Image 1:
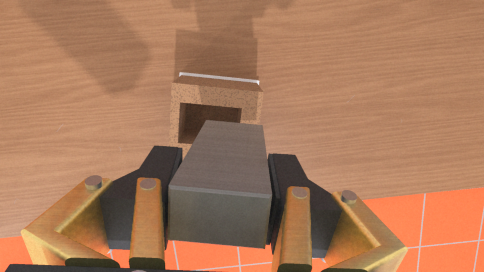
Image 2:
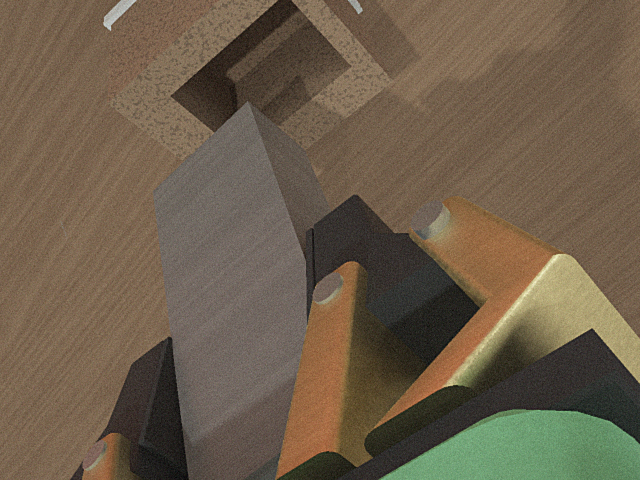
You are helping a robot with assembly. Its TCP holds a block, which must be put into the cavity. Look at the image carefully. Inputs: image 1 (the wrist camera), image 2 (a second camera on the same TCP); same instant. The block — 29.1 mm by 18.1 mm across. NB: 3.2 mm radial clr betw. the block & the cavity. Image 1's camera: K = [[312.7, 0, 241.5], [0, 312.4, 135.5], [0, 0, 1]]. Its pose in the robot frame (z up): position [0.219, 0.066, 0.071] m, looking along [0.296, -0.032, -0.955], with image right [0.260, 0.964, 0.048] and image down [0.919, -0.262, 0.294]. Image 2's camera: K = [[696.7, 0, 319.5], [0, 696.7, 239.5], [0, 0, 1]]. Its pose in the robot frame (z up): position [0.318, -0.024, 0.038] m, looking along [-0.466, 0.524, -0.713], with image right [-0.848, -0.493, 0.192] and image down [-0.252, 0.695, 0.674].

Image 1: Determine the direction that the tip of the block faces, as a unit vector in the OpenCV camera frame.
[0.03, -0.29, 0.96]

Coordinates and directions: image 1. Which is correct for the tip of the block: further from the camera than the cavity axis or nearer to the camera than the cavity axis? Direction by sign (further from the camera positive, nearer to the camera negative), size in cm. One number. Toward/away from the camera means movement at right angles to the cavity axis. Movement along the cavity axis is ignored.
+0.05

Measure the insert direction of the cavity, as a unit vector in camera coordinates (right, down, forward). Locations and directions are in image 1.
[-0.05, -0.29, 0.95]

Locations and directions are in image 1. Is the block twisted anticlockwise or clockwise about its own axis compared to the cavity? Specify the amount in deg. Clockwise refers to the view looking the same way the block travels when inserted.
Anticlockwise, 1.2°

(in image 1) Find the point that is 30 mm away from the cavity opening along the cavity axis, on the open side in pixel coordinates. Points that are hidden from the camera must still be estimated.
(206, 141)

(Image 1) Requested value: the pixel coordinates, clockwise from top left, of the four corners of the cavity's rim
(179, 102), (241, 108), (237, 148), (177, 142)

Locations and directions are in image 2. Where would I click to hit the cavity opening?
(261, 81)

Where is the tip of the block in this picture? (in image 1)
(233, 138)

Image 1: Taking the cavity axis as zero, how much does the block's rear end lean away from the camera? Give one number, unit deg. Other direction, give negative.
0.0

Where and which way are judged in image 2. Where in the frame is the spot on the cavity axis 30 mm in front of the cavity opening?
(281, 156)

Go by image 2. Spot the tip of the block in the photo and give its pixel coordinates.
(228, 168)

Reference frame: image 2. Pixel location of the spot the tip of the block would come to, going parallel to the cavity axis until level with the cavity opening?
(220, 116)

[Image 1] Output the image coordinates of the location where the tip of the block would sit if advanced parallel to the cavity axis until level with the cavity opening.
(232, 128)

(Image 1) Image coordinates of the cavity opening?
(209, 125)

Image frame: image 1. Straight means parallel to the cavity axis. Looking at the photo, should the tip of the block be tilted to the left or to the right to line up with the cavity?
To the left.

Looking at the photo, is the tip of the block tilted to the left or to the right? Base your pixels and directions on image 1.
To the right.

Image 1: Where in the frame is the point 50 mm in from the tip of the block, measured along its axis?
(225, 178)

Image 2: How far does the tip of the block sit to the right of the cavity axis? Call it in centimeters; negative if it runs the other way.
-1.14

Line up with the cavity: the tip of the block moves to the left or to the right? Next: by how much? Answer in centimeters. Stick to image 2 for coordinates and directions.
Right, 1.14 cm
